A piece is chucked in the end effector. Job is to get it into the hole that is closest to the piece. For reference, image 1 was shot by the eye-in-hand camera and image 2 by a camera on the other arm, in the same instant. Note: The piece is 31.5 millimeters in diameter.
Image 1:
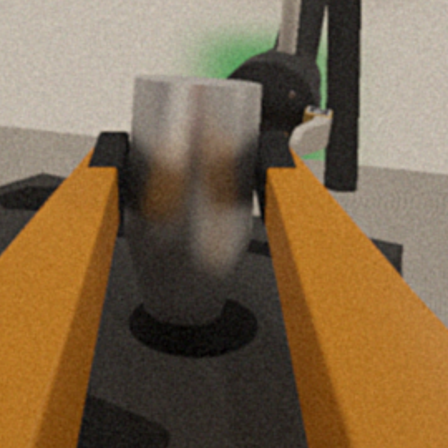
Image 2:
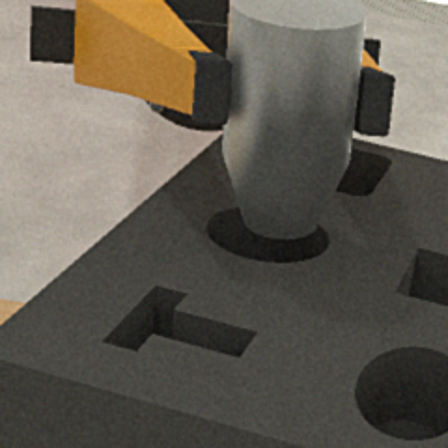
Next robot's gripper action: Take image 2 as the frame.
Swing the piece's tail end 2 deg right and 3 deg to the far side, pivoting on its bottom. Move the piece 0.3 cm left and 0.1 cm to the near side. Then guide it straight in.
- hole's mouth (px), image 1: x=193, y=321
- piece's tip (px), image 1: x=182, y=306
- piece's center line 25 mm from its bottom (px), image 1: x=189, y=205
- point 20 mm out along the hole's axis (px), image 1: x=194, y=241
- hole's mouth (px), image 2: x=268, y=233
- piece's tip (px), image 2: x=280, y=220
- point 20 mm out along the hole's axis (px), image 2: x=277, y=161
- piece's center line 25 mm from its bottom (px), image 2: x=288, y=130
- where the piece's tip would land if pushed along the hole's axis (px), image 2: x=278, y=233
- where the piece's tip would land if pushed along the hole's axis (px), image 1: x=182, y=321

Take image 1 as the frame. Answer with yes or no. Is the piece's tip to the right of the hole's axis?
no
